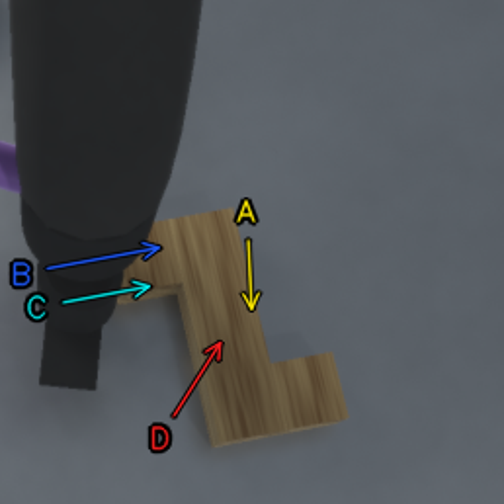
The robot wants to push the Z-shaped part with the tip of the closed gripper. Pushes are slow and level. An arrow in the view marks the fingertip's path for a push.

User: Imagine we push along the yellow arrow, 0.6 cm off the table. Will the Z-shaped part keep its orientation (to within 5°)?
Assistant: Yes.
